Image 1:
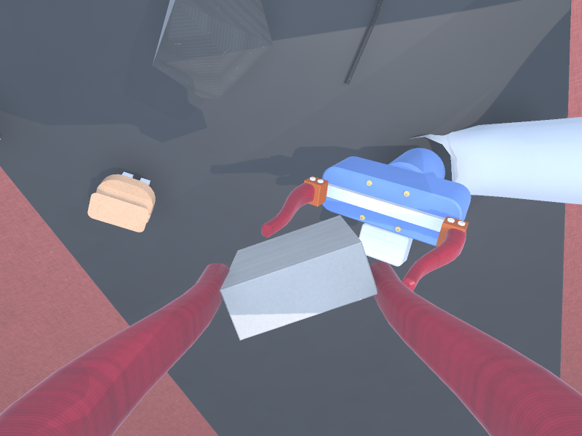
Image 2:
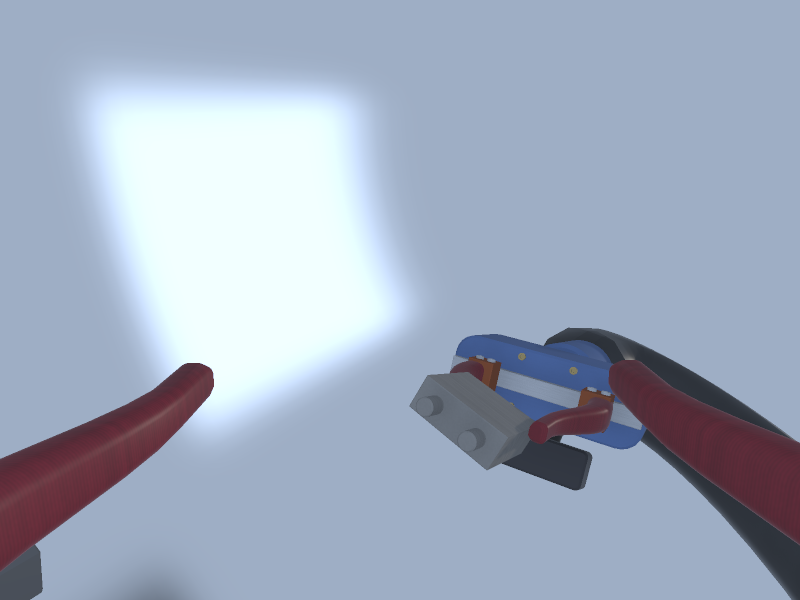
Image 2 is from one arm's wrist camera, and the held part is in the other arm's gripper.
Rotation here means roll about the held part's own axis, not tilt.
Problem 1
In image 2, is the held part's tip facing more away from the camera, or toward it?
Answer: Toward
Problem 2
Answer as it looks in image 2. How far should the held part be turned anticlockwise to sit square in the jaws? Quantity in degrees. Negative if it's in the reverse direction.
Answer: +19
